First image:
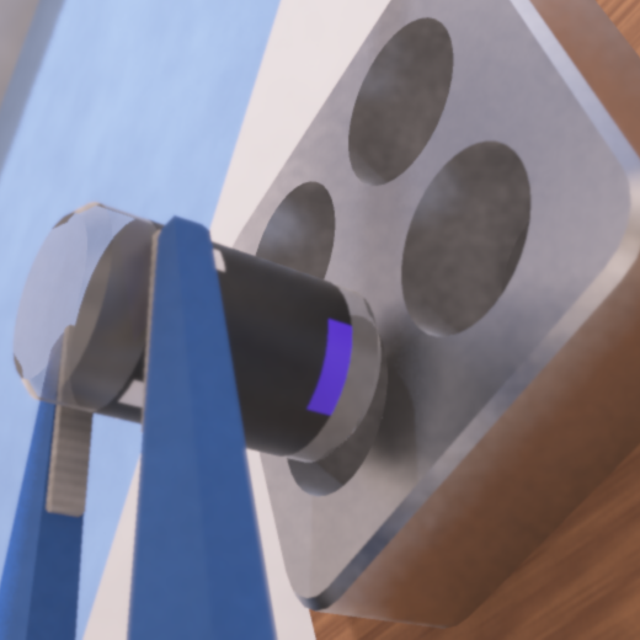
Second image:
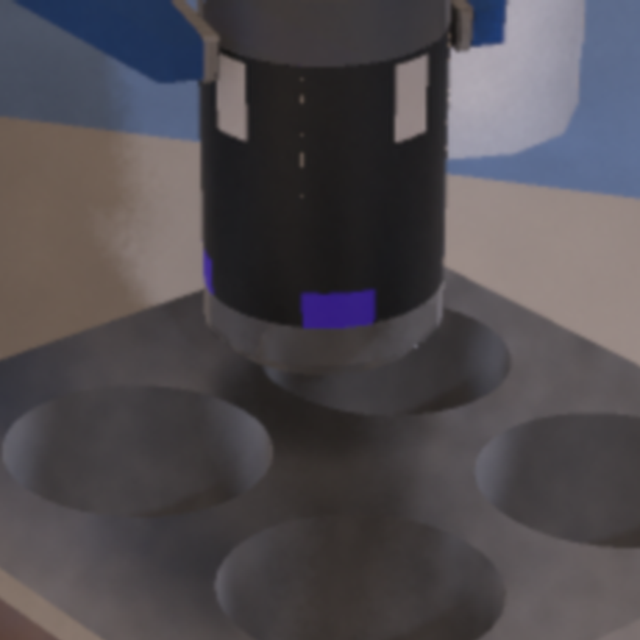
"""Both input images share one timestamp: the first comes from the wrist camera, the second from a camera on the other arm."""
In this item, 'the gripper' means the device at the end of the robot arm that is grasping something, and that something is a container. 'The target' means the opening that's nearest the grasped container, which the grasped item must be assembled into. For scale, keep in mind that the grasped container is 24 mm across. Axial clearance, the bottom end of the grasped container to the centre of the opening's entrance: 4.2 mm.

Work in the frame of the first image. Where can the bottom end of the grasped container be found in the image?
(335, 377)
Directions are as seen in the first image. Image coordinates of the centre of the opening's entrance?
(333, 404)
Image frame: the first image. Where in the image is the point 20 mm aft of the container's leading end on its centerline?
(206, 340)
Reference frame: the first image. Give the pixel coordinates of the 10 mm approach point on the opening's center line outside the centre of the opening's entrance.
(272, 388)
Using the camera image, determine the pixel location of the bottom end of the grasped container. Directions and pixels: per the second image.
(323, 327)
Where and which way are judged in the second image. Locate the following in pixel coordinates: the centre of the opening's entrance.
(384, 354)
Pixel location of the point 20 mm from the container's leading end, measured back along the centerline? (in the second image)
(323, 142)
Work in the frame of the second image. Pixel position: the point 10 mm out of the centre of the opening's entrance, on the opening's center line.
(389, 265)
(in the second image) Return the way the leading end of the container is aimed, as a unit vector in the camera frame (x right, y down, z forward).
[0.00, 0.80, 0.60]
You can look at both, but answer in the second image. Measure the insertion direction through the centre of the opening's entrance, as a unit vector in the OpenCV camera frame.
[-0.03, 0.81, 0.59]
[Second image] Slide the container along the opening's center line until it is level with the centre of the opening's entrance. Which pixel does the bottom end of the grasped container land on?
(322, 364)
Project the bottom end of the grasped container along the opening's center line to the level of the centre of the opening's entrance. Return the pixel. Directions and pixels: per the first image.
(361, 384)
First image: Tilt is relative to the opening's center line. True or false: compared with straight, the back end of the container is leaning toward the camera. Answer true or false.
true
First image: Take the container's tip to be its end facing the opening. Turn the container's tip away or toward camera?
toward
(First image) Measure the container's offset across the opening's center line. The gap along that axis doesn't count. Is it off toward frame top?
Yes
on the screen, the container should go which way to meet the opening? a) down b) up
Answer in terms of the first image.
a
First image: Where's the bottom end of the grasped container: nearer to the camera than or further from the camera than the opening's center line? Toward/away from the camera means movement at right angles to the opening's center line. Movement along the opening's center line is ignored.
nearer
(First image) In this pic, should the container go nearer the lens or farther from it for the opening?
Farther
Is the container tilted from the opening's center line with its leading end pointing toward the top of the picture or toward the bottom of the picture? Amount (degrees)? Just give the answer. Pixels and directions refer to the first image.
0.9° down
